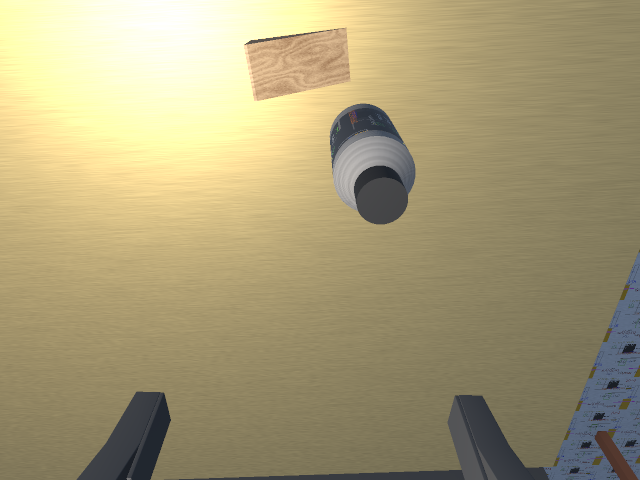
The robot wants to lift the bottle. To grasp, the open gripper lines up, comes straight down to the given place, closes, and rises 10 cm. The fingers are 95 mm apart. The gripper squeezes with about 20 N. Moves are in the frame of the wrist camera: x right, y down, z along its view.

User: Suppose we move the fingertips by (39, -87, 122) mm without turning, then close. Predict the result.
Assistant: It's held firmly, and lifts cleanly.

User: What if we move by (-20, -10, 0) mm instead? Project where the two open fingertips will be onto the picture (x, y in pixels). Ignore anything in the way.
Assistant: (108, 375) and (391, 378)

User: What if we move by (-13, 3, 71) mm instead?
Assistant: (194, 356) and (382, 358)

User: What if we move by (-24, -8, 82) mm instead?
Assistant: (180, 330) and (358, 332)

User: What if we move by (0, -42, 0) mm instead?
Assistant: (168, 281) and (450, 285)

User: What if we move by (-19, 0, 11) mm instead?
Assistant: (126, 394) and (389, 397)

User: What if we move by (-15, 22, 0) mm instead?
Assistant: (123, 472) and (406, 474)

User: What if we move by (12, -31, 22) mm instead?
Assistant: (219, 303) and (463, 306)

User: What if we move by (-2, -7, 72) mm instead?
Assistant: (216, 336) and (403, 338)
